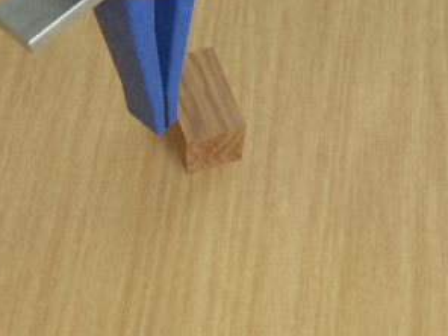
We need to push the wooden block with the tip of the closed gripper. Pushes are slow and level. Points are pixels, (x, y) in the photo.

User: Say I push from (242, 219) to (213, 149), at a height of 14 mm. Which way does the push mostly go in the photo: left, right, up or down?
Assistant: up

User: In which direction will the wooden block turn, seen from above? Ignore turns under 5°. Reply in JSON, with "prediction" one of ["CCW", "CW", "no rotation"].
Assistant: {"prediction": "no rotation"}
